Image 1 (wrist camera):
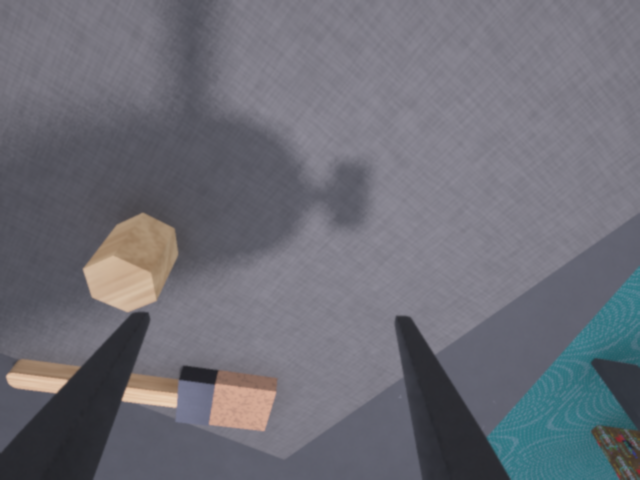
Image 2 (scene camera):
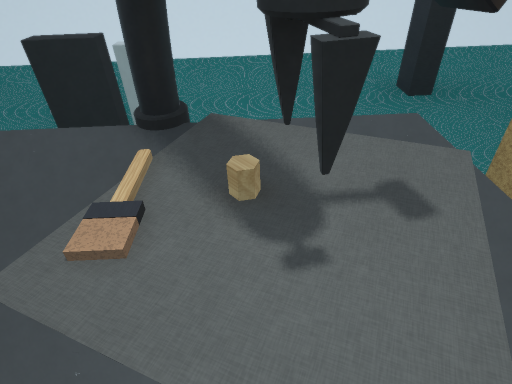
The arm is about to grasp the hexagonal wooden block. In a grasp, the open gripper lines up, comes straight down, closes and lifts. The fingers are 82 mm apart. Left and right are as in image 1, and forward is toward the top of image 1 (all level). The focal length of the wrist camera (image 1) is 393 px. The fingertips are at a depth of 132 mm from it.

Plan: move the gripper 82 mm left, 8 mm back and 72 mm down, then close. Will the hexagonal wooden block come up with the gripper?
No.

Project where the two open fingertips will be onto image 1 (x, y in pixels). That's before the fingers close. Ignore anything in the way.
[34, 223] and [203, 227]
